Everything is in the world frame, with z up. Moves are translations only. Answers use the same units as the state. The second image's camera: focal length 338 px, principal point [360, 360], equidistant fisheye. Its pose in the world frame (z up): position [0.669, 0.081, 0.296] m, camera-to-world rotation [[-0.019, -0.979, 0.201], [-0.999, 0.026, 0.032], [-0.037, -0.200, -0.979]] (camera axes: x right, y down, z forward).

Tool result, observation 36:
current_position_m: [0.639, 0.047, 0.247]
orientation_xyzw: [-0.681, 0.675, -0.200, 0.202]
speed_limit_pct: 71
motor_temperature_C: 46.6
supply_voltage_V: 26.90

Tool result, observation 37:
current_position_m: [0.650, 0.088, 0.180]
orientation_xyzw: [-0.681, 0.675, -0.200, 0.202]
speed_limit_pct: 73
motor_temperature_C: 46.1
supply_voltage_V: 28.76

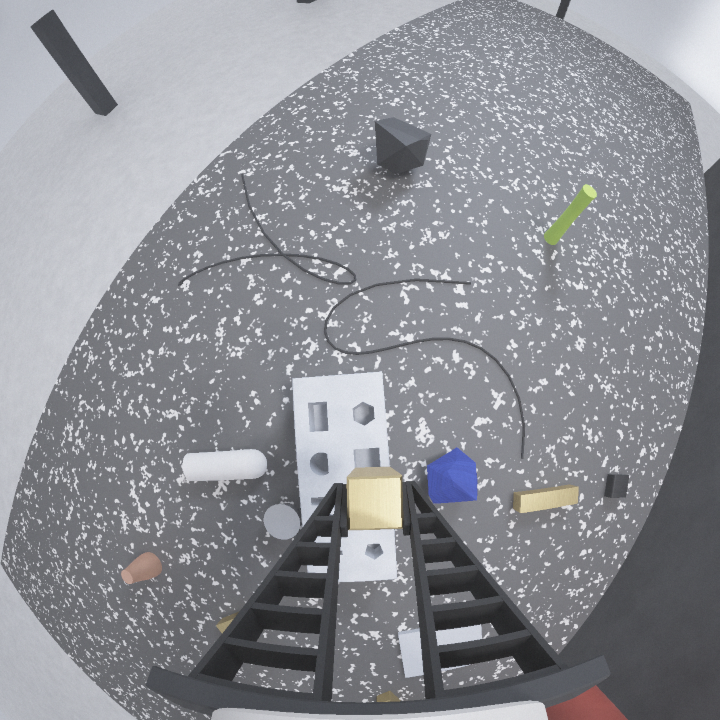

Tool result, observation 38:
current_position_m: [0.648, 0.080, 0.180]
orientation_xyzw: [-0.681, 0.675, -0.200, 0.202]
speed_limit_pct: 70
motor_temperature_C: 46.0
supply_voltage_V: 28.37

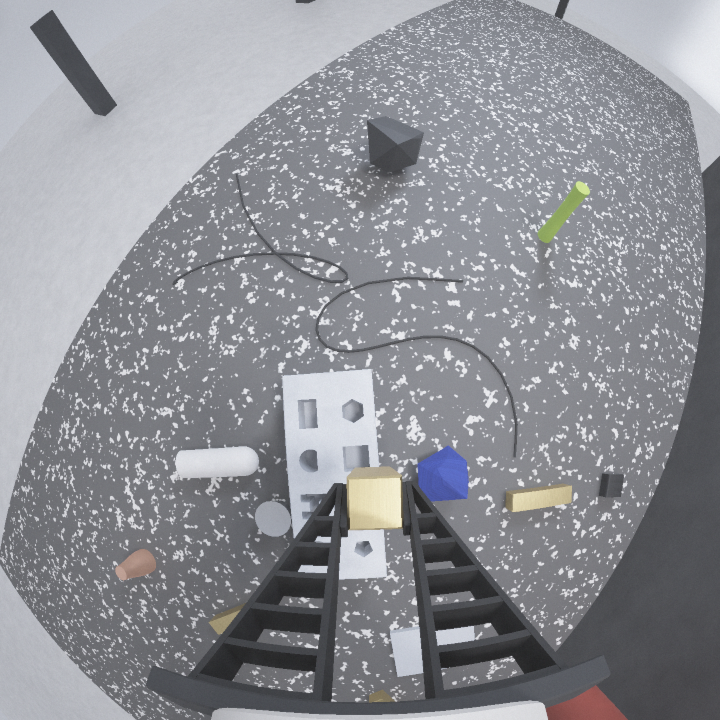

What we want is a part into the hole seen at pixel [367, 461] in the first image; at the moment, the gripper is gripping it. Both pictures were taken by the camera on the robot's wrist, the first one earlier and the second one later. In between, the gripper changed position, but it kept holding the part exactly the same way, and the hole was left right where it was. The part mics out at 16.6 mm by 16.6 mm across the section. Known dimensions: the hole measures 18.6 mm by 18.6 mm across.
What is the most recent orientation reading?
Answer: [-0.681, 0.675, -0.200, 0.202]
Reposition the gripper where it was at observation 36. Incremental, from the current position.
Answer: [-0.009, -0.033, 0.067]
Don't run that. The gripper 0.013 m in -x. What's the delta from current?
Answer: [-0.013, 0.000, 0.000]
